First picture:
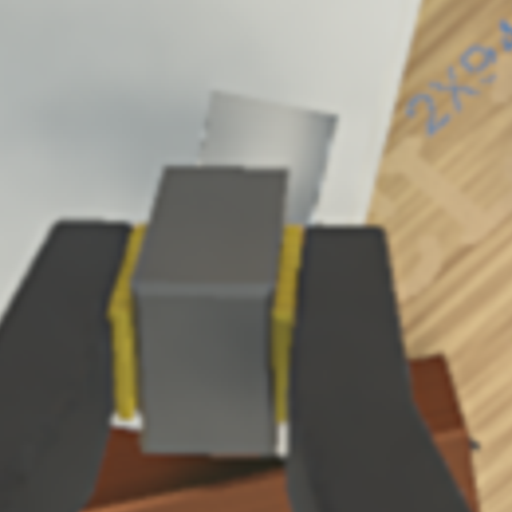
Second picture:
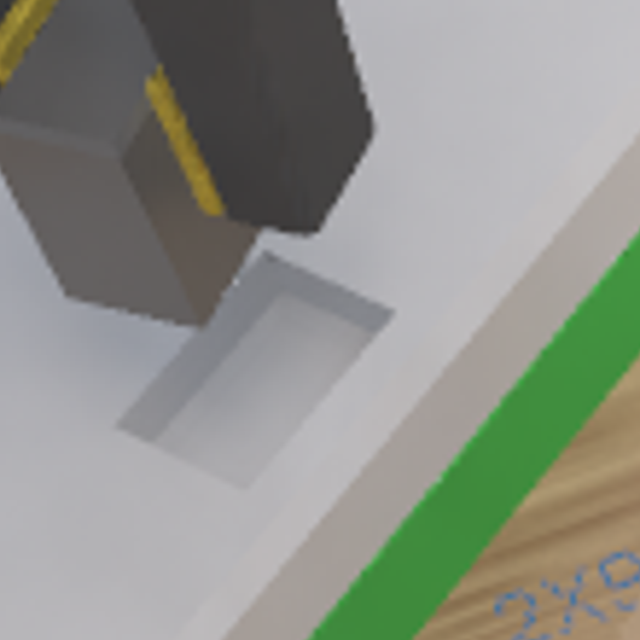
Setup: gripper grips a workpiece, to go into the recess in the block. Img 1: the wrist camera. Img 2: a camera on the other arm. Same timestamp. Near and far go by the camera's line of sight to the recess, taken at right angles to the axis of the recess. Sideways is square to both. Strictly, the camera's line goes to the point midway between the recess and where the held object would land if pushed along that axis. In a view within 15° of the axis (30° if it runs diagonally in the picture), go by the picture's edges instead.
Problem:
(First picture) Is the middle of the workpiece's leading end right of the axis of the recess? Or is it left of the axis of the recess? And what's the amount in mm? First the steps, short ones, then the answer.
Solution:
Leading end at (230, 241), recess at (258, 181)
Gap along the axis ≈ 14.5 mm
Pushed straight in, it lands at (243, 167)
Its miss has a component of 17.1 px left
Scale that way ≈ 9.48 px/mm
Offset = 17.1 / 9.48 = 1.8 mm
So: left, 1.8 mm
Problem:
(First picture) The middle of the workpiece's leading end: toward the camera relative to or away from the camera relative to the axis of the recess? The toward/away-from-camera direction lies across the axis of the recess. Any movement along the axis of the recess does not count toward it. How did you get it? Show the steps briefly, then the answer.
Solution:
The first picture: leading end at (230, 241), recess at (258, 181)
The second picture: leading end at (191, 230), recess at (255, 368)
Let g be the gap along the axis, d the offset away from the first picture's camera, and s the offset to the right in the first picture
s ≈ -1.8 mm
In the first picture it looks 6.1 mm out along the axis: 0.51 g + 0.86 d + 0.01 s = 6.1
In the second picture it looks 11.2 mm out along the axis: 0.66 g - 0.42 d - 0.62 s = 11.2
Solving: g = 14.4 mm, d = -1.4 mm
So: toward
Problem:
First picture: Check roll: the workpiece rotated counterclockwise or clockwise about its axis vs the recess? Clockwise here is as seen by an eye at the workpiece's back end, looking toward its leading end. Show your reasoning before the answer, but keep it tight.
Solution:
Across its leading end, its midline runs from (177, 240) to (283, 242)
Matched to the recess, that would run from (177, 231) to (282, 251)
So it's rolled about 12° counterclockwise
So: counterclockwise
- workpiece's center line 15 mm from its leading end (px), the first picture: (212, 335)
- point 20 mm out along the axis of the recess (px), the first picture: (241, 288)
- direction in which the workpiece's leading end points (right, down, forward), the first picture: [0.01, -0.42, 0.91]
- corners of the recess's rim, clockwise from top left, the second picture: (265, 250), (397, 311), (246, 492), (113, 426)
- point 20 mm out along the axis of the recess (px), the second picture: (176, 203)
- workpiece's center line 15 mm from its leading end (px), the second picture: (127, 97)
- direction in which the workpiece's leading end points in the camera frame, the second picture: [0.15, 0.54, 0.83]
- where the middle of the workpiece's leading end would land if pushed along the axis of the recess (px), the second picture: (247, 348)
